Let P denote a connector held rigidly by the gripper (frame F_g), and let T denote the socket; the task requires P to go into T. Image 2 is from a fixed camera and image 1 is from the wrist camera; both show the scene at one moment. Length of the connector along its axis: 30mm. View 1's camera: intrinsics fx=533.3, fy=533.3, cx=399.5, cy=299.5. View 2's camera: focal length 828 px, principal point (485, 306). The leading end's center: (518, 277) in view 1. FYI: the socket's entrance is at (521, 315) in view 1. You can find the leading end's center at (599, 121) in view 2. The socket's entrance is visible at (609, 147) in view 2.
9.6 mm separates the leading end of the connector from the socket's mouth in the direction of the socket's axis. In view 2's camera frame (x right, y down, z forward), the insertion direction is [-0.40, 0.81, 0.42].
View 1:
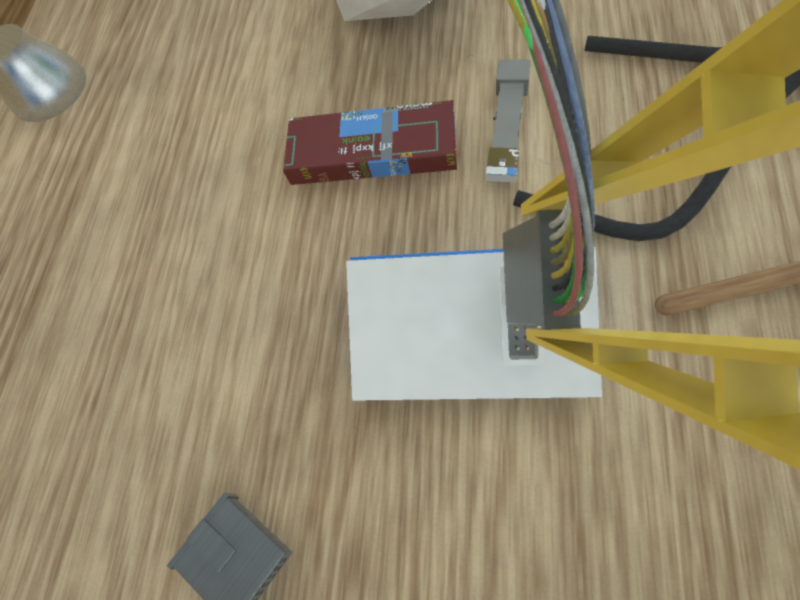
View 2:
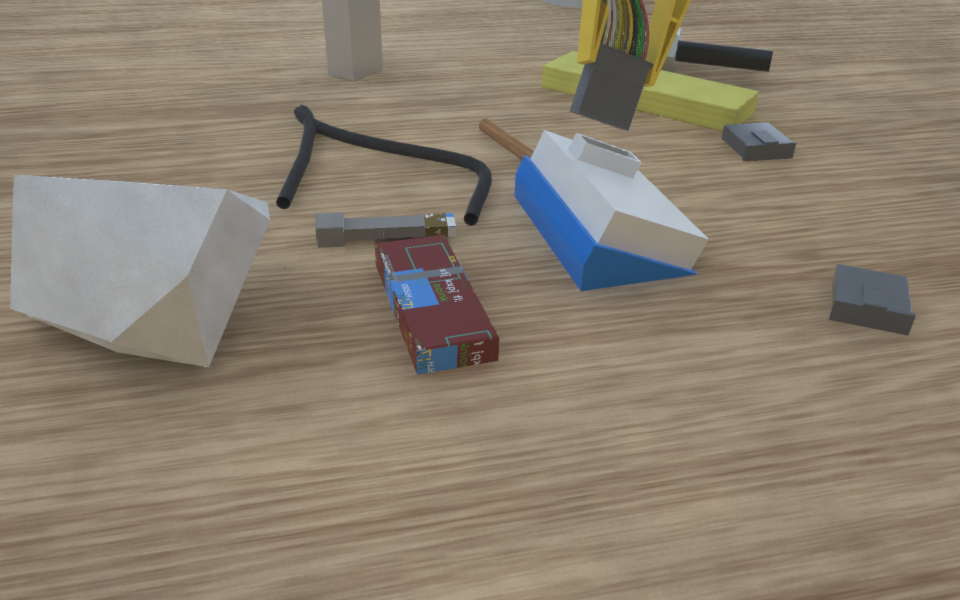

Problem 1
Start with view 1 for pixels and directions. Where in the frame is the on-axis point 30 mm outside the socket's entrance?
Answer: (530, 319)
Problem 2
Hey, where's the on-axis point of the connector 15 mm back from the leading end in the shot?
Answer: (536, 273)
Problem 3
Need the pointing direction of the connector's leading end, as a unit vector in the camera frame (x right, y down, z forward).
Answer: [-0.11, 0.02, 0.99]
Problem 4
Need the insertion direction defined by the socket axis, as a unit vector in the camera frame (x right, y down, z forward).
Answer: [0.15, -0.01, 0.99]
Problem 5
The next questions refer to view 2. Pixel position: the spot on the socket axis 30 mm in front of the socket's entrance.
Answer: (641, 85)
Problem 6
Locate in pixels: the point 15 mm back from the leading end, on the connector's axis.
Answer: (610, 87)
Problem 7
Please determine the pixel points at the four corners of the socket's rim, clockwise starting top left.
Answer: (579, 135), (629, 152), (637, 160), (587, 142)
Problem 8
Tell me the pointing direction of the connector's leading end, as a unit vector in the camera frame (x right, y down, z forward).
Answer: [-0.30, 0.93, 0.21]
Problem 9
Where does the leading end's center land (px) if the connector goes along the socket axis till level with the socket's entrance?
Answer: (589, 141)
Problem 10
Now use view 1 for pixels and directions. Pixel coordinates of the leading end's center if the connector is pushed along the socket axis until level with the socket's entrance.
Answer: (516, 278)
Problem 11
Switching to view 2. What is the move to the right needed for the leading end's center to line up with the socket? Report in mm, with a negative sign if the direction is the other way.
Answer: 9
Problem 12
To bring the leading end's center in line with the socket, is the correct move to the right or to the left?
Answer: Right
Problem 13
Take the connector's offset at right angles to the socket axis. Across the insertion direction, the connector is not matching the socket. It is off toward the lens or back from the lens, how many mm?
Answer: Toward the lens, 7 mm.
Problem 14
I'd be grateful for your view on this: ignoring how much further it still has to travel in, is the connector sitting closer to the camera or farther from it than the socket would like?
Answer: closer
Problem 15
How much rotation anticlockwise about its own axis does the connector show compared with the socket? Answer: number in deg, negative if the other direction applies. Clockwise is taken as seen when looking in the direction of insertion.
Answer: 0
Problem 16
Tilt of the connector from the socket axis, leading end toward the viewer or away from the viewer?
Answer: Toward
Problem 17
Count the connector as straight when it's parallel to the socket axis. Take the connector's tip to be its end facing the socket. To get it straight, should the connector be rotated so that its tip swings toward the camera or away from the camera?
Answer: Away from the camera
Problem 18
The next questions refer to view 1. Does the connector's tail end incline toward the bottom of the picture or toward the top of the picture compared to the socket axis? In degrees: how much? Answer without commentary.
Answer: Up, 2 degrees
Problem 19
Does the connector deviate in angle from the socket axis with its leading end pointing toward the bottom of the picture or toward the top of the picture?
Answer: Down
